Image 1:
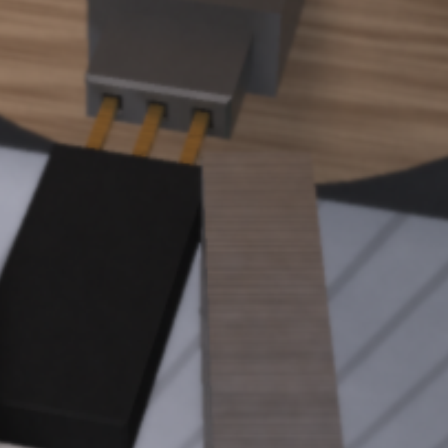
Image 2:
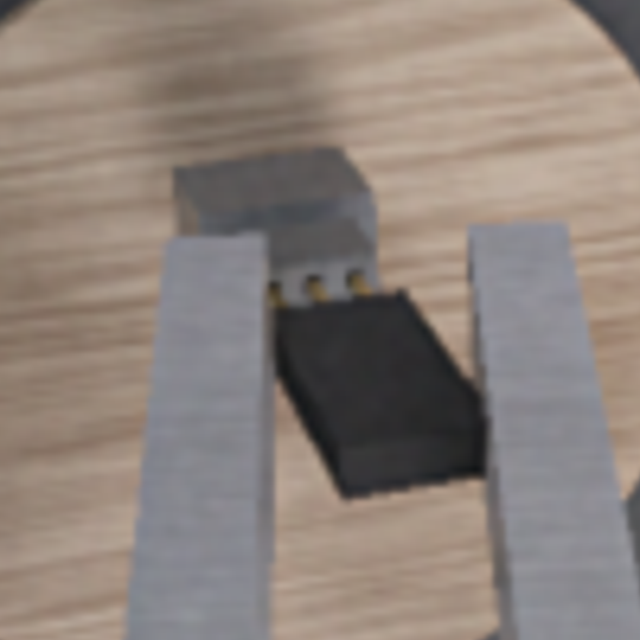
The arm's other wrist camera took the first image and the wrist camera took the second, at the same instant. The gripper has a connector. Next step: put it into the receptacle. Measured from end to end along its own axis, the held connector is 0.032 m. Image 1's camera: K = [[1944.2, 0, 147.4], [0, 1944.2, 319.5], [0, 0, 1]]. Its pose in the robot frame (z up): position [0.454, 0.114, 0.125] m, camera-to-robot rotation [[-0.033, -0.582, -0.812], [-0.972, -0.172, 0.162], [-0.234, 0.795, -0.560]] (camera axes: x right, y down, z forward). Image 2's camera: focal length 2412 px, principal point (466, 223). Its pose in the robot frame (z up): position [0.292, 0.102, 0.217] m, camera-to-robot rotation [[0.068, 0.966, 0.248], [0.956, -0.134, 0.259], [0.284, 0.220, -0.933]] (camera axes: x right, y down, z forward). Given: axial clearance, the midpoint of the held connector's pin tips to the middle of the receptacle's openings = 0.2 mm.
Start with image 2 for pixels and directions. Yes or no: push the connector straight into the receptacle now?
Yes. It's lined up and straight, so push it straight in.

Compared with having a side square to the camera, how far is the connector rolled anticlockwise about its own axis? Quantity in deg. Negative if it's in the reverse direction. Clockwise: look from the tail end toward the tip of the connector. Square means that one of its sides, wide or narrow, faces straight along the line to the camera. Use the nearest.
-26

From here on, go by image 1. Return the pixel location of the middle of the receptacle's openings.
(156, 110)

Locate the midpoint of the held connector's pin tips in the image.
(157, 110)

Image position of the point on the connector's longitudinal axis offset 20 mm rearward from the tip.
(88, 296)

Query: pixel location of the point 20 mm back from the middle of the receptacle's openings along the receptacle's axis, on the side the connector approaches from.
(88, 296)

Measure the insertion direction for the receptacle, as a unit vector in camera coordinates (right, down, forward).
[0.24, -0.71, 0.67]

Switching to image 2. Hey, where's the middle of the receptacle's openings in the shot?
(313, 285)

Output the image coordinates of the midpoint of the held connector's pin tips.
(313, 288)

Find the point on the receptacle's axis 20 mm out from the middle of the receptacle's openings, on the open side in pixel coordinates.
(376, 386)

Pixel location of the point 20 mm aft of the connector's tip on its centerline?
(376, 389)

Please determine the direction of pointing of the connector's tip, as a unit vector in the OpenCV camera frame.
[-0.29, -0.35, 0.89]

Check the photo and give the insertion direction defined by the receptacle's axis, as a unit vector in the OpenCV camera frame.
[-0.29, -0.35, 0.89]

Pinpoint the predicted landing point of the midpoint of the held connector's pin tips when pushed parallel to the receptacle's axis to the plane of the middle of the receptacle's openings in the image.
(313, 287)

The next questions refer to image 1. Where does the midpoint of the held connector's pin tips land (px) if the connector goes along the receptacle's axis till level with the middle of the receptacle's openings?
(157, 109)

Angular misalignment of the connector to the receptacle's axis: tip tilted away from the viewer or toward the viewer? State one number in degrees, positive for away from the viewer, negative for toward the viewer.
0
